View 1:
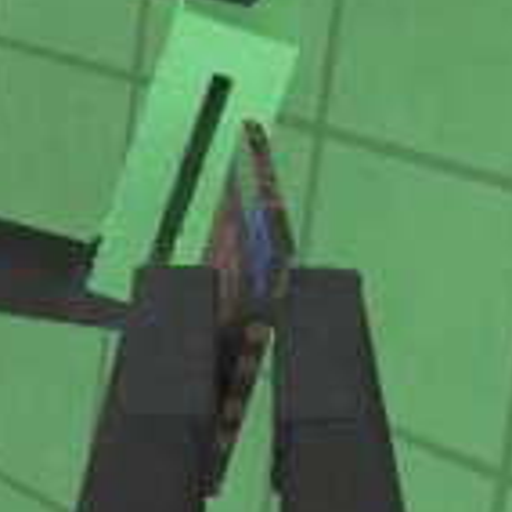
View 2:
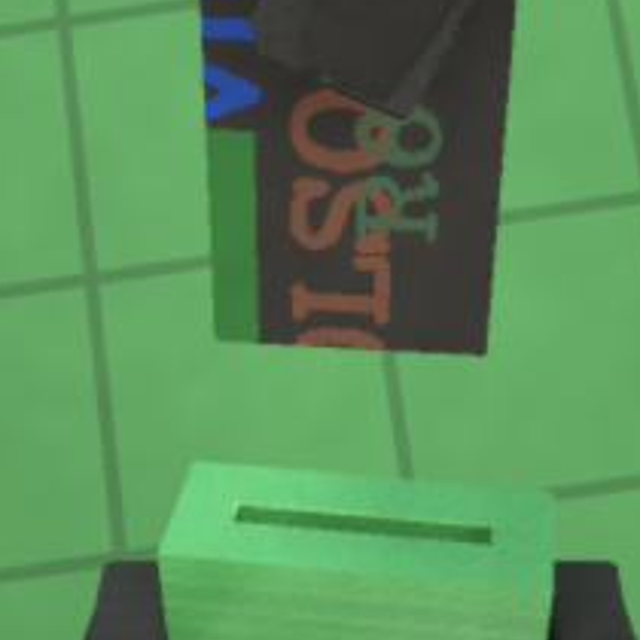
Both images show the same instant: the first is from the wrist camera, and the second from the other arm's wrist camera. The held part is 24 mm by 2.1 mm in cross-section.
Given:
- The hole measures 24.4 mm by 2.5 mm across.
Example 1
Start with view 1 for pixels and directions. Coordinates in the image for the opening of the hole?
(190,173)
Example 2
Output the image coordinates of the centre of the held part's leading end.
(220,225)
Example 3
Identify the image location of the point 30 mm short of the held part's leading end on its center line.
(242,366)
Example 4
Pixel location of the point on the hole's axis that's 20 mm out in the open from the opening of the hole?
(179,238)
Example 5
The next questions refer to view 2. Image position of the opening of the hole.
(362,521)
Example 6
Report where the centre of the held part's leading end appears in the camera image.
(350,344)
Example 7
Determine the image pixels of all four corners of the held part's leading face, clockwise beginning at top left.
(218,332), (486,346), (486,357), (214,342)
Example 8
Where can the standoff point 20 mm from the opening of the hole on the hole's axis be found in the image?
(364,341)
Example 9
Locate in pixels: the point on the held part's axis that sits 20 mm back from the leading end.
(355,120)
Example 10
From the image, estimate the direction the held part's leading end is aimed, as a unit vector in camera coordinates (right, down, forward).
[-0.03, 0.85, 0.52]
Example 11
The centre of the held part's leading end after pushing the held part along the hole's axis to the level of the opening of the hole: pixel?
(349,495)
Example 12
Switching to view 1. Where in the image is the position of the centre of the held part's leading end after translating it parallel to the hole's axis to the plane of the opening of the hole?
(226,170)
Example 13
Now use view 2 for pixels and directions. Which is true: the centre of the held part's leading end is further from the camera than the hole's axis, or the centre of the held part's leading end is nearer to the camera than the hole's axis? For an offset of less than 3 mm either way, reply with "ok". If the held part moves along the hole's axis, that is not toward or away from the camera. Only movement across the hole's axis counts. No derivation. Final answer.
Further
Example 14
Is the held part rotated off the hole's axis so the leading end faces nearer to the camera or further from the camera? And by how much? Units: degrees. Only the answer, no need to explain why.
Nearer, 6°
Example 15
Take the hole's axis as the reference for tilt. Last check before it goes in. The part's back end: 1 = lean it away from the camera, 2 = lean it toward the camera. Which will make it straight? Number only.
2
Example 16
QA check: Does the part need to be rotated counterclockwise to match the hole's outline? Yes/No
No
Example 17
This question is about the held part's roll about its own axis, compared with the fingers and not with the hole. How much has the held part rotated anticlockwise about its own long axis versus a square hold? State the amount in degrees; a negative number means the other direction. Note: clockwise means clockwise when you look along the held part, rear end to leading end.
-15
